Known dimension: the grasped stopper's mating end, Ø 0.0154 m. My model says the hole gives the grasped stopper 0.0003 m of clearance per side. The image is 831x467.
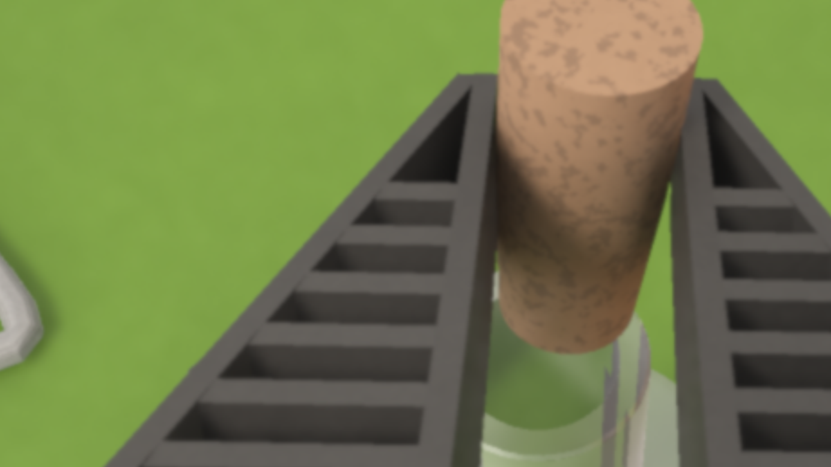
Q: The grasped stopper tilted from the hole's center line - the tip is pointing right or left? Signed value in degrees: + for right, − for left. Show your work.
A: Tip at (566, 298)
30 mm back along its center line: (595, 76)
If it were straight, that would be at (567, 105)
The difference has a component of 28.4 px right
At about 12.14 px/mm, that's 28.4 / 12.14 = 2.3 mm
Its top leans asin(2.3 / 30) = 4° that way, so its tip points left
Final answer: -4
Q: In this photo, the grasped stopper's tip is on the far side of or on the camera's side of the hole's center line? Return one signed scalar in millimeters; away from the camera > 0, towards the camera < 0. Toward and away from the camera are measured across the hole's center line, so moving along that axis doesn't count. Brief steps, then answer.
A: Tip at (566, 298), hole at (539, 356)
Gap along the axis ≈ 7.8 mm
Pushed straight in, it lands at (566, 340)
Its miss has a component of 16.2 px away from the camera
Scale that way ≈ 8.78 px/mm
Offset = 16.2 / 8.78 = 1.8 mm
Final answer: 1.8
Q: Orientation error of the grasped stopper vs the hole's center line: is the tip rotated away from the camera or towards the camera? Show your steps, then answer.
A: Tip at (566, 298)
30 mm back along its center line: (595, 76)
If it were straight, that would be at (567, 105)
The difference has a component of 31.3 px away from the camera
At about 9.45 px/mm, that's 31.3 / 9.45 = 3.3 mm
Its top leans asin(3.3 / 30) = 6° that way, so its tip points towards the camera
Final answer: Towards
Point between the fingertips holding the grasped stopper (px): (586, 143)
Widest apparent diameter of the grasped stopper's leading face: 136 px
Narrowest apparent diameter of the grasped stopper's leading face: 107 px
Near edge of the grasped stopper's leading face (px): (568, 354)
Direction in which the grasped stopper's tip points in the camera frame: [-0.09, 0.70, 0.71]
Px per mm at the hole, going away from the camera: 8.8
